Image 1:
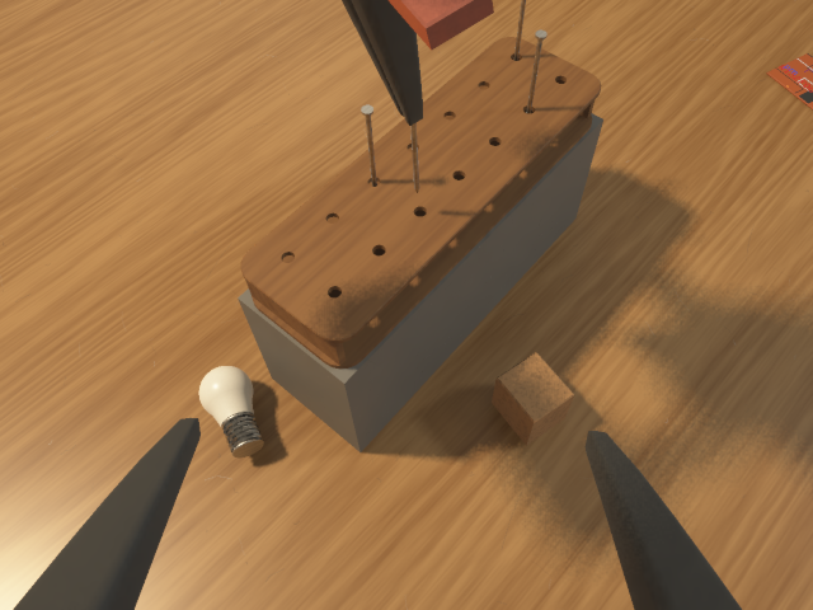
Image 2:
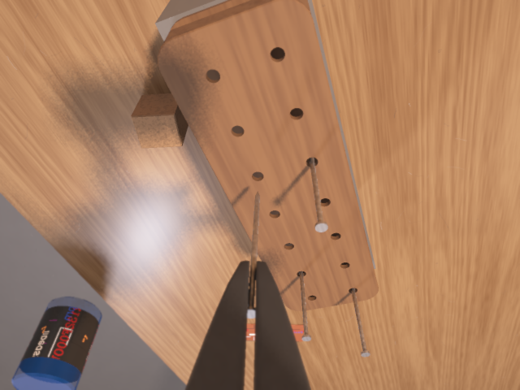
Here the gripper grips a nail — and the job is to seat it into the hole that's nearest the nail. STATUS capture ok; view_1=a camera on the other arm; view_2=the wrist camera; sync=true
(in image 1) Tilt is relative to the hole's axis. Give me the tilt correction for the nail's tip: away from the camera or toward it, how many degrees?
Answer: Toward the camera, 2.1°

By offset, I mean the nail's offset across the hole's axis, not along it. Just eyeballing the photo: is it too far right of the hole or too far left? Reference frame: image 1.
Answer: It's too far left.

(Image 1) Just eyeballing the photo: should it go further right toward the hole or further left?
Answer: It should go further right.

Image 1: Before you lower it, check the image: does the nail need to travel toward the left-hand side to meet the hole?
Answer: No
